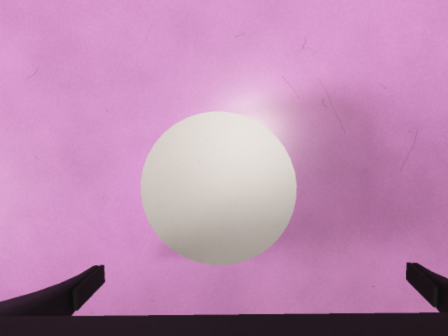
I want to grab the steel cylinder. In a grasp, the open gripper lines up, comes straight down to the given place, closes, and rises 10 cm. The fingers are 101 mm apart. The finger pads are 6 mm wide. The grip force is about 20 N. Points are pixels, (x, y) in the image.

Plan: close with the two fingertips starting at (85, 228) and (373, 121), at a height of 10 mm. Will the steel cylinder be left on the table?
No
